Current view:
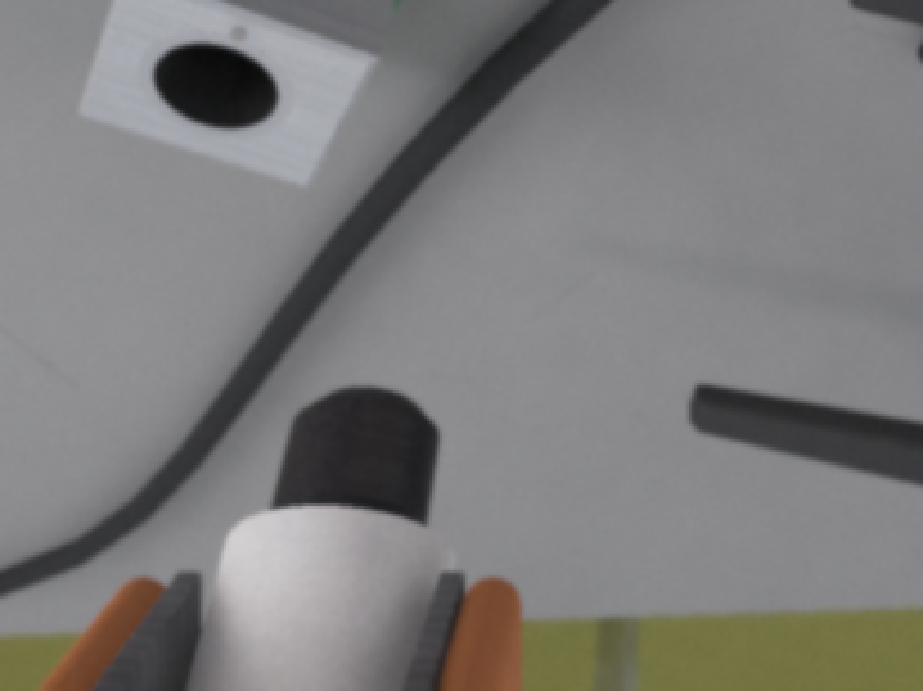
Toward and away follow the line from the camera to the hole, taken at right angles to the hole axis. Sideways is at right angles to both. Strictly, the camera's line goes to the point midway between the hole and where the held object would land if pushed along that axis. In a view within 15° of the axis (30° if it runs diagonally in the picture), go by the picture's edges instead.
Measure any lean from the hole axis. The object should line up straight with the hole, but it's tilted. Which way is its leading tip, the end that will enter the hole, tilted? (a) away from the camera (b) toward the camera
b
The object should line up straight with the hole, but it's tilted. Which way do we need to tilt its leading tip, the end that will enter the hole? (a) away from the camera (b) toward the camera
a
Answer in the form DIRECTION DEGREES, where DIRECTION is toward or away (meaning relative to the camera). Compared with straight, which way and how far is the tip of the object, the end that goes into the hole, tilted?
toward 3
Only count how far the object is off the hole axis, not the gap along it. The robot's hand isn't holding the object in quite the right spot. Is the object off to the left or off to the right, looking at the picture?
It's off to the right.
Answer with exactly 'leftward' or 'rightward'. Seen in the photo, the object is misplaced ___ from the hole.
rightward
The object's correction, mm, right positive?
-28 mm
